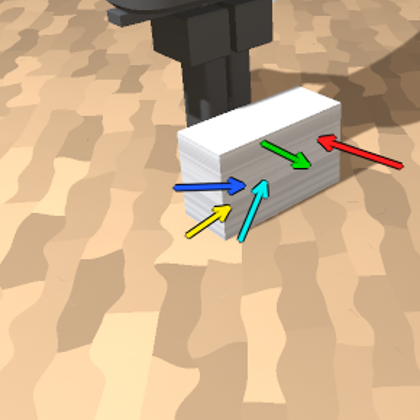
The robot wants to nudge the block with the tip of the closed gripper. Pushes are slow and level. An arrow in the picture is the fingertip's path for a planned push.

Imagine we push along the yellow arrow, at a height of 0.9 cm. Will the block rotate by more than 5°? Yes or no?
No
